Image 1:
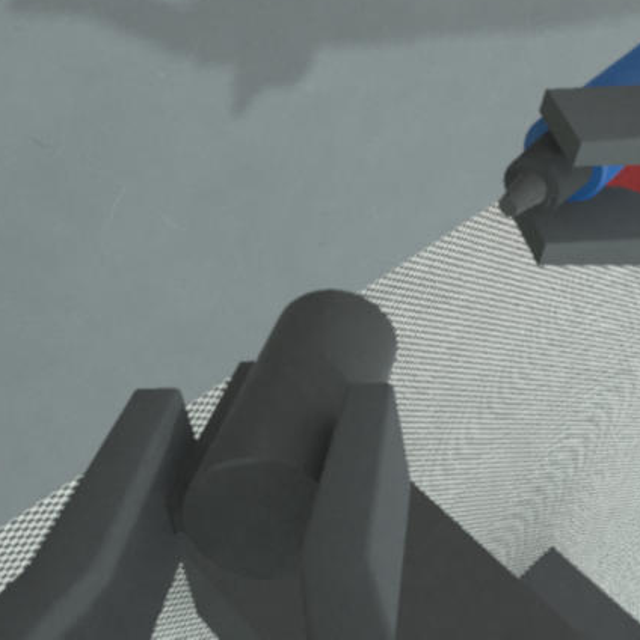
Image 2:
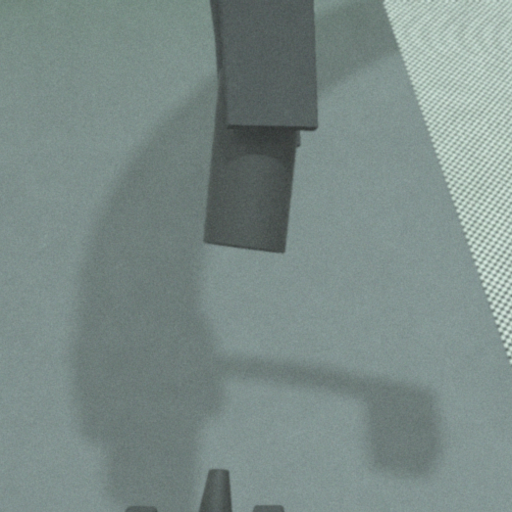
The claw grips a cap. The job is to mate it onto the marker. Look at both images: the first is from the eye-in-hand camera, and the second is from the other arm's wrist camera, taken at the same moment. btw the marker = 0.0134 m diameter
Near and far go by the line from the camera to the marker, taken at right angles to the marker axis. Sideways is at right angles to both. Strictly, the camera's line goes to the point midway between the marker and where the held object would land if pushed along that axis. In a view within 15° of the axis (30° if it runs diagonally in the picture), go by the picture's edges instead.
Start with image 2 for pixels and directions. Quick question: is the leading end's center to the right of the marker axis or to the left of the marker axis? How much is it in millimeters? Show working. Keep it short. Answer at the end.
Leading end at (244, 248), marker at (218, 470)
Gap along the axis ≈ 50.0 mm
Pushed straight on, it lands at (227, 470)
Its miss has a component of 8.1 px right
Scale that way ≈ 5.08 px/mm
Offset = 8.1 / 5.08 = 1.6 mm
So: 1.6 mm right
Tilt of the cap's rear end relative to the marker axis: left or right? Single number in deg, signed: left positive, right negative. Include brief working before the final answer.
Leading end at (244, 248)
20 mm back along its center line: (253, 158)
If it were straight, that would be at (250, 170)
The difference has a component of 2.0 px right
At about 4.55 px/mm, that's 2.0 / 4.55 = 0.4 mm
Its rear end leans asin(0.4 / 20) = 1° that way, so its leading end points left
So: -1
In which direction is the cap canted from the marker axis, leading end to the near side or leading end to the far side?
Far side
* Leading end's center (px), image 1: (336, 341)
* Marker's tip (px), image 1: (507, 207)
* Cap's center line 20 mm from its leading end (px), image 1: (299, 427)
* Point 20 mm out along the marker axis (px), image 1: (448, 256)
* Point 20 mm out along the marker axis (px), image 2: (226, 376)
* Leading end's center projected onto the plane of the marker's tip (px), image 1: (506, 199)
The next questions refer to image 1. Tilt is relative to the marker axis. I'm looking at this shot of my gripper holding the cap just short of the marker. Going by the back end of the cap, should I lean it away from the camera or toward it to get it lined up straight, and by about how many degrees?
Away from the camera, 18°
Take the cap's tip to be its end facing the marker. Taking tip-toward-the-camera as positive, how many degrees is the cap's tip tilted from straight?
-18 degrees
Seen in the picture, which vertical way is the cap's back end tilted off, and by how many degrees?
Down, 16°
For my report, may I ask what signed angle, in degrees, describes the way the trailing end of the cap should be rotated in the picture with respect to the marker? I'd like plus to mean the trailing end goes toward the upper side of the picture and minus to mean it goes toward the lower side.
+16°
